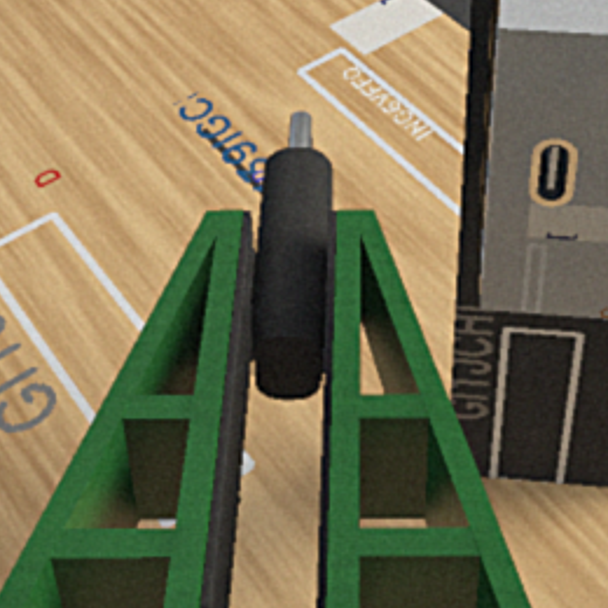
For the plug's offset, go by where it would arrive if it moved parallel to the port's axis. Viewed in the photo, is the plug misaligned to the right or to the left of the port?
Left

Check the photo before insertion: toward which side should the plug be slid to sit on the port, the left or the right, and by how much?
The right, 29 mm

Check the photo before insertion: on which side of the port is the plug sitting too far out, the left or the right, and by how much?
The left, 29 mm

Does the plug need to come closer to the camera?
No.

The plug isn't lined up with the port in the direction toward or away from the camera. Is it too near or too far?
Too near

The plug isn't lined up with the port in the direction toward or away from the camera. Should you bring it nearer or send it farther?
Farther

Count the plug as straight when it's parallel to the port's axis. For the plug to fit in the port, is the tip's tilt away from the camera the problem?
Yes

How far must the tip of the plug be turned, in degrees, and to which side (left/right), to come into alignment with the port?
6 degrees, right

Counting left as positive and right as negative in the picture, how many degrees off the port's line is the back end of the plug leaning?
-6°
